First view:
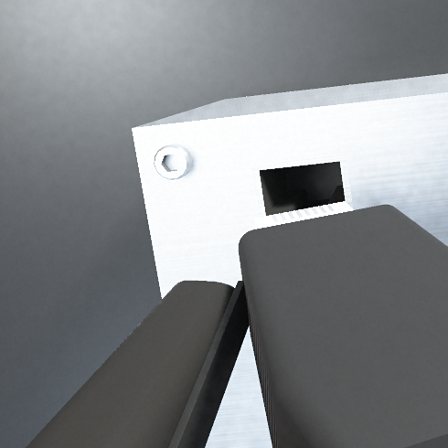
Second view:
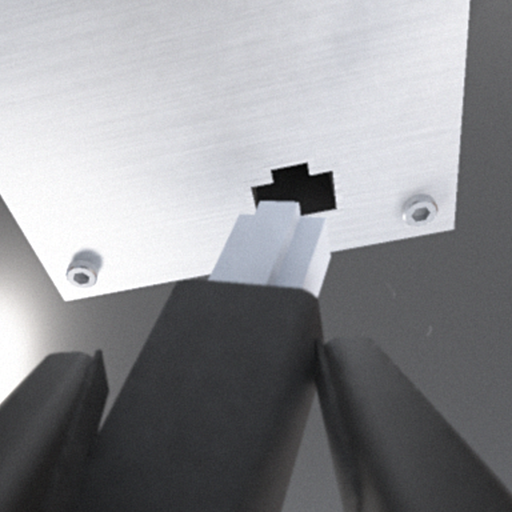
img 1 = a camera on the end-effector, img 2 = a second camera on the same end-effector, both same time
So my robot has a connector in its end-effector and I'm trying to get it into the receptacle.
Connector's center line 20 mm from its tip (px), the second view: (239, 350)
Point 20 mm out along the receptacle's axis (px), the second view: (309, 292)
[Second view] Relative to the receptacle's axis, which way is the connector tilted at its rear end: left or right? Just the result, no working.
Left
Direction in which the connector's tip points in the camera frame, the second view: [0.31, -0.76, 0.57]
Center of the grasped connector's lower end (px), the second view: (285, 234)
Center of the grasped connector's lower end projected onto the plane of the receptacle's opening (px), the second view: (278, 182)
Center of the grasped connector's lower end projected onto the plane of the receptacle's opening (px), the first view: (318, 208)
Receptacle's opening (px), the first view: (302, 188)
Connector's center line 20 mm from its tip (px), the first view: (337, 288)
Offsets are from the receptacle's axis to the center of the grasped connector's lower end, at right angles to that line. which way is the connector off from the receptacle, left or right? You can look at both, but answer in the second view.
left
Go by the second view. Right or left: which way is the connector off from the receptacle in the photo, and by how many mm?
Left, 2.0 mm
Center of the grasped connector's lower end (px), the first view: (303, 233)
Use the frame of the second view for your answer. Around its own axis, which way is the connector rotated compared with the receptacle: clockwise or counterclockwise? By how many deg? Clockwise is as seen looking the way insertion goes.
Clockwise, 1°
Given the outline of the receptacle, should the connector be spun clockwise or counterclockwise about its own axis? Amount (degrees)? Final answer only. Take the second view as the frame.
Counterclockwise, 1°
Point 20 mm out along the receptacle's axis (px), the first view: (269, 231)
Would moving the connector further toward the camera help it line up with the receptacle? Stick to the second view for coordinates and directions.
No
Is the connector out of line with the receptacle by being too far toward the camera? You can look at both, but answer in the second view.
Yes
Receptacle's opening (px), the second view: (294, 198)
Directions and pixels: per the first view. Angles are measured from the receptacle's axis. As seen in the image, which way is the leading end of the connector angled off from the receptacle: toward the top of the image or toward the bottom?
bottom
